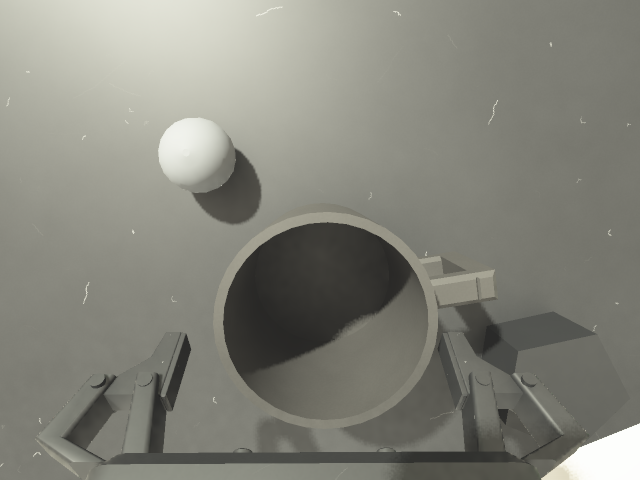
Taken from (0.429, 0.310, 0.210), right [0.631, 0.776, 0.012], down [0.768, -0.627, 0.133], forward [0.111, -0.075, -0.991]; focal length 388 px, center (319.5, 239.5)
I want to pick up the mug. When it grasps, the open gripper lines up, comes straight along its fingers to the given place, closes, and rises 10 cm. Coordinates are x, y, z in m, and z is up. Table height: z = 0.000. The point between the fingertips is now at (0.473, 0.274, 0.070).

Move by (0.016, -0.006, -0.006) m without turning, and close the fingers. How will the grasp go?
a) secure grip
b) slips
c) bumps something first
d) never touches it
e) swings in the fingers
b

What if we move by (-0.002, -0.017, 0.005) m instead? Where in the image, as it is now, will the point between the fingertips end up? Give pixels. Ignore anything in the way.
(276, 370)

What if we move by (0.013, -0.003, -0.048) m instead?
(326, 325)

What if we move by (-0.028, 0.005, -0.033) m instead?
(284, 258)

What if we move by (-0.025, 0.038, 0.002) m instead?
(351, 225)

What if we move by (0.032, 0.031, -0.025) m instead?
(414, 327)

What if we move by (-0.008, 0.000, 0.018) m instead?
(299, 344)
